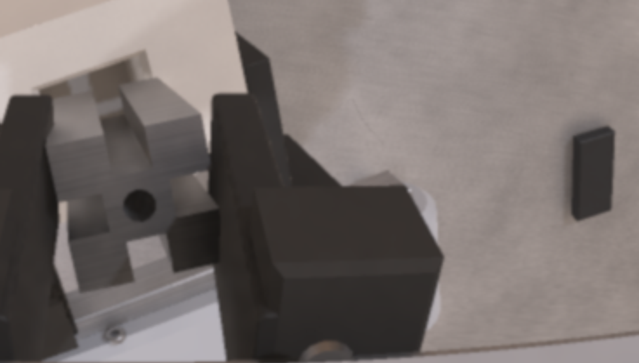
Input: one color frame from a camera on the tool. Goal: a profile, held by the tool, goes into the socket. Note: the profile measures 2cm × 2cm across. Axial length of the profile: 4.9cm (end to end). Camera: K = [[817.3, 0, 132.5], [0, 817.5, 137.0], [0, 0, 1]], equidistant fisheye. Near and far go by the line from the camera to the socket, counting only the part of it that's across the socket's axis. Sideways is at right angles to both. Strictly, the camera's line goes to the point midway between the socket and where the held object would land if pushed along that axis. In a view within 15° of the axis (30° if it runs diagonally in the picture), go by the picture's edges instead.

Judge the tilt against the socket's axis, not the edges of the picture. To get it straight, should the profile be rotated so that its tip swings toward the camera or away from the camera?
Toward the camera
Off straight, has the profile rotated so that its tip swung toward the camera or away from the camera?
Away from the camera
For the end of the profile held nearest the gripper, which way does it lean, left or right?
left
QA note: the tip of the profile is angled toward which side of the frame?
Right
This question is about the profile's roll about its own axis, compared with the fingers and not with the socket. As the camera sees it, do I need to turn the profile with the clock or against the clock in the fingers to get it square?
with
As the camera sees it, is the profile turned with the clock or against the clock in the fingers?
against
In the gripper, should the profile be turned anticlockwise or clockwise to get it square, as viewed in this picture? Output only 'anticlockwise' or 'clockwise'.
clockwise
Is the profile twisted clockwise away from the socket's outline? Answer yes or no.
Yes
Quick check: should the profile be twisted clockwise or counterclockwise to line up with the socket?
counterclockwise
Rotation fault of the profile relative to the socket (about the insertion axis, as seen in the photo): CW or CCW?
CW
